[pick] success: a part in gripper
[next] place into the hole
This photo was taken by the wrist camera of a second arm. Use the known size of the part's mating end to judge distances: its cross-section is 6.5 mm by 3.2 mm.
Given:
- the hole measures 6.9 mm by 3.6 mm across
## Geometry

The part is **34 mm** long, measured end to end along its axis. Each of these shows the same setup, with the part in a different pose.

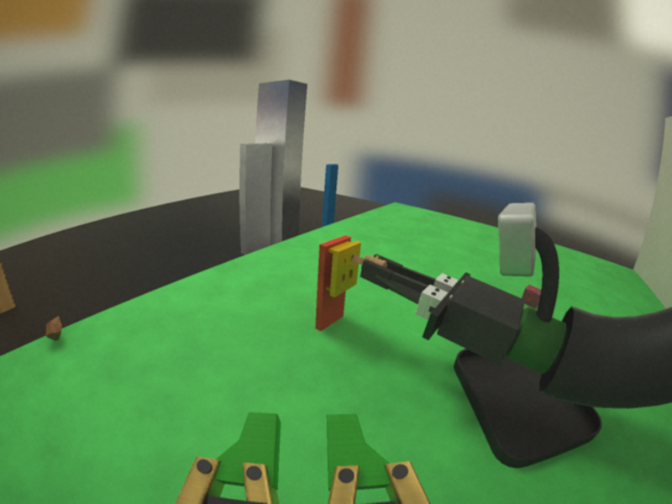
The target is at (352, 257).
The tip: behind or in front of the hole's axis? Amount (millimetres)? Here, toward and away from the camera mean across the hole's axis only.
1 mm in front

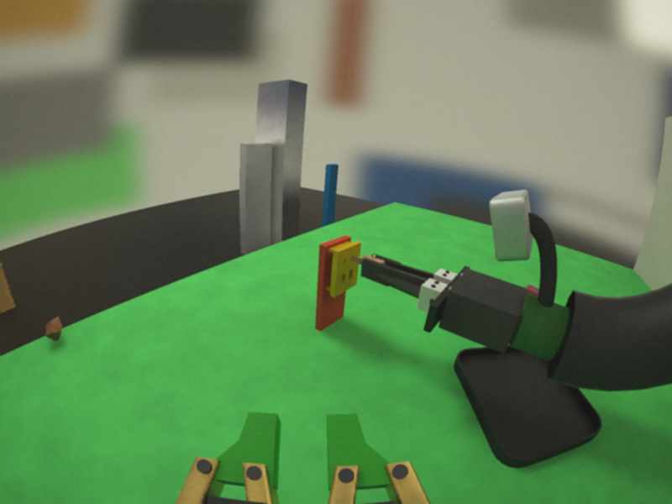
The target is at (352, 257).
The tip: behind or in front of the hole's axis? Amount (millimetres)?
0 mm

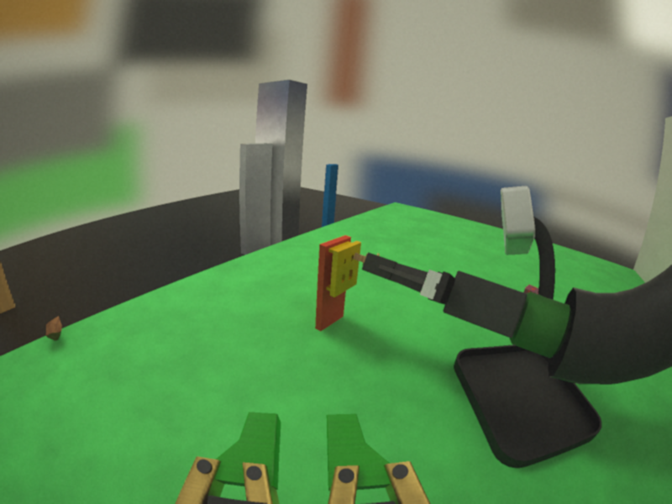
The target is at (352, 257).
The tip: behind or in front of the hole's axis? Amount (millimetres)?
2 mm behind

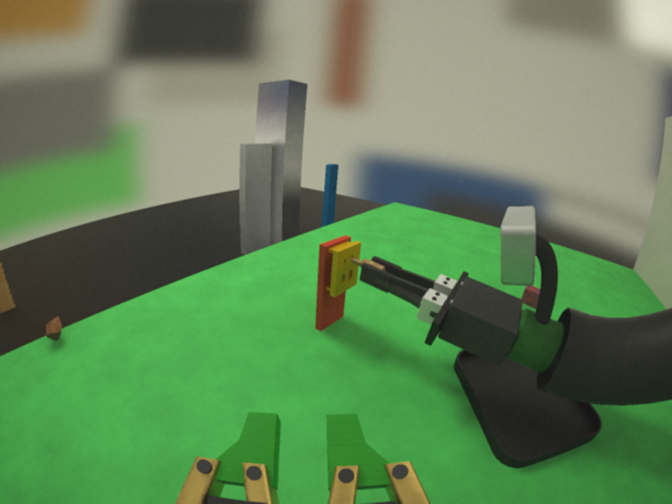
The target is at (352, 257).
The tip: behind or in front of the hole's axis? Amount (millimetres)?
4 mm in front

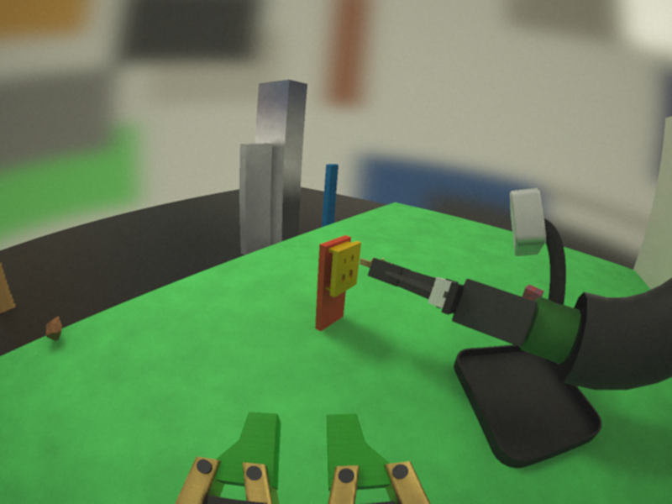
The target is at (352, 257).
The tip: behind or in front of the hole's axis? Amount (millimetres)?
0 mm

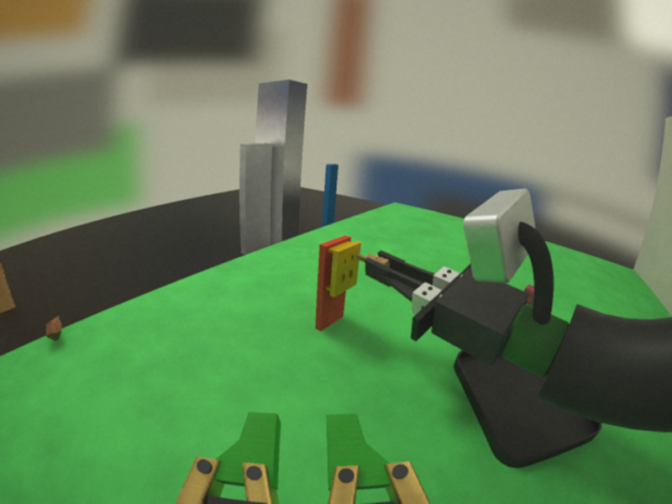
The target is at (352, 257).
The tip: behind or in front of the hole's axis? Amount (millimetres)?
7 mm behind

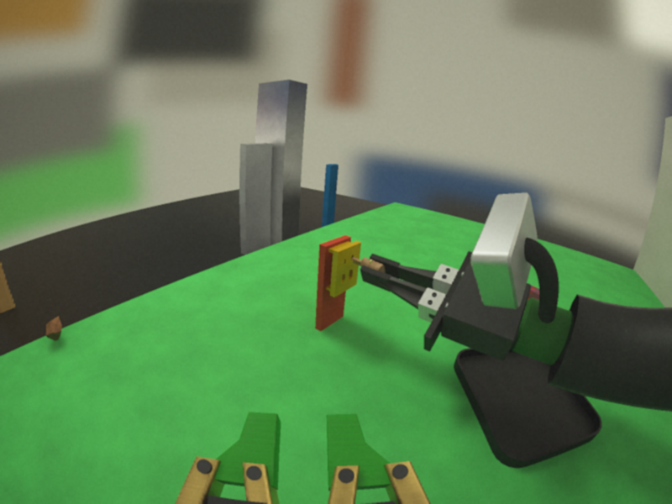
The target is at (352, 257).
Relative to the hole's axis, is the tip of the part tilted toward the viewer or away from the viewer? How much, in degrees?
5° away
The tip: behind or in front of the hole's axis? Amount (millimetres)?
2 mm in front
